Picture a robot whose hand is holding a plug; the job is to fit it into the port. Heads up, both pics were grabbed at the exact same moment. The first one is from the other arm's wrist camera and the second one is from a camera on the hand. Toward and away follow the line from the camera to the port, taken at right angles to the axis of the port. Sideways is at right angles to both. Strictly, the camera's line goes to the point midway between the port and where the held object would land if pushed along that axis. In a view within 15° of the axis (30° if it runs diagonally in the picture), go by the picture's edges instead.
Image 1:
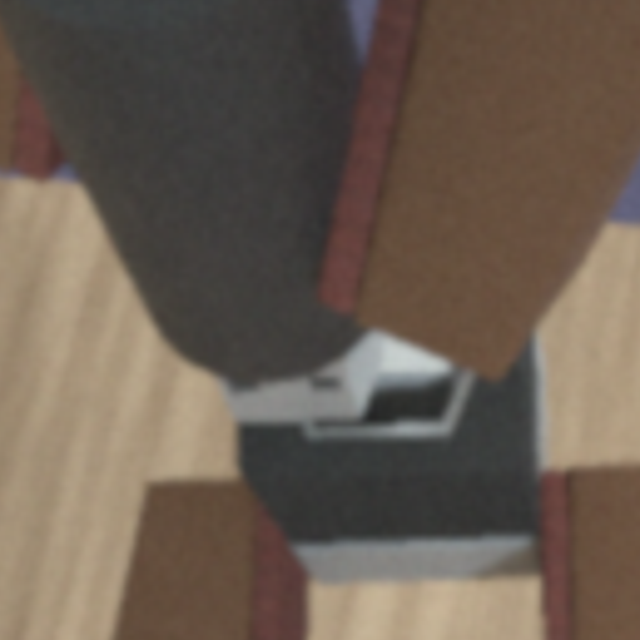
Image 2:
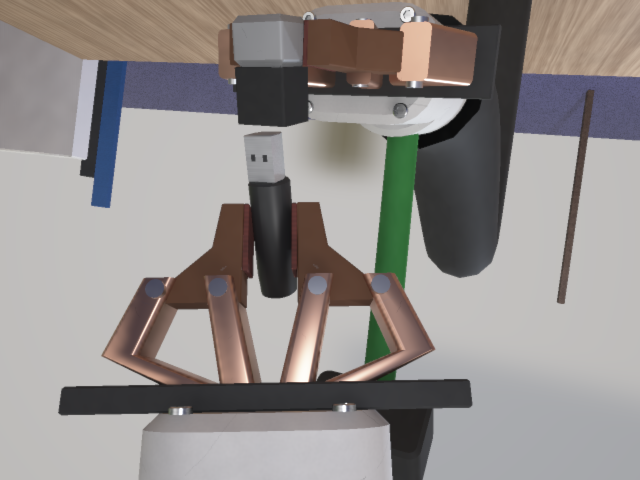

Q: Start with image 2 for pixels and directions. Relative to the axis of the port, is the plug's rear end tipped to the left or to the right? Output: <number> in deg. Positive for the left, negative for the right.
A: -3
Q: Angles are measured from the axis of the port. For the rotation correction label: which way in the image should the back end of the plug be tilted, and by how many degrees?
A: Left, 3°
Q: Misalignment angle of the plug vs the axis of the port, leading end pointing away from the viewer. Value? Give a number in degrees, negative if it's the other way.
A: 1
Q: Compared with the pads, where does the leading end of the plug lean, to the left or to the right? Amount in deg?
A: Left, 2 deg
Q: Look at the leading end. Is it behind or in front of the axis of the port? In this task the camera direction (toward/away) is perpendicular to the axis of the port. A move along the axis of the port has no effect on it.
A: Behind
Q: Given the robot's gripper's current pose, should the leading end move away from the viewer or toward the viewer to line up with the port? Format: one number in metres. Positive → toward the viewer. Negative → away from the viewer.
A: 0.0025
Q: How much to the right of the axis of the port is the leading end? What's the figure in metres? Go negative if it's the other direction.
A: -0.0024
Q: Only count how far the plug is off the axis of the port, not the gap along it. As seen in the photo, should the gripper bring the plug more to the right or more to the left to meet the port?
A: It should bring it more to the right.
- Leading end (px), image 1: [297, 345]
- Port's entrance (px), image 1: [378, 345]
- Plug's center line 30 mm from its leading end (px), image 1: [203, 67]
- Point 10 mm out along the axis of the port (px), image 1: [349, 272]
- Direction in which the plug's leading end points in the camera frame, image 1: [-0.03, 0.24, 0.97]
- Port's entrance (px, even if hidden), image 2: [274, 122]
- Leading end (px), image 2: [264, 133]
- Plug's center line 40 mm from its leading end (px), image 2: [278, 277]
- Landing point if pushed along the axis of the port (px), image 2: [264, 121]
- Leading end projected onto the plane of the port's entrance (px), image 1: [307, 364]
